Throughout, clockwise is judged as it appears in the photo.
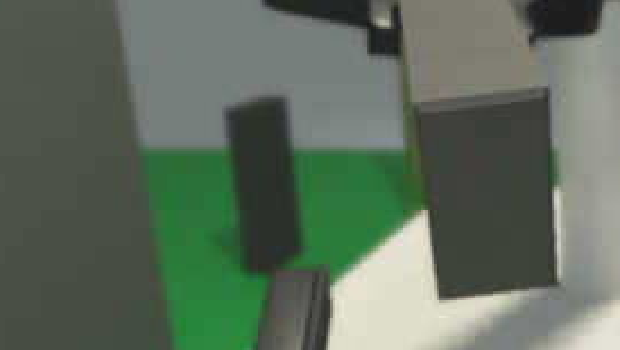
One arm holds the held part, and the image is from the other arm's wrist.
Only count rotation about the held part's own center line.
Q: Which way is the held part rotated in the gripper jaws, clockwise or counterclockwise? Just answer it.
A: Counterclockwise
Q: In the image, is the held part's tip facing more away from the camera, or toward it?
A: Toward
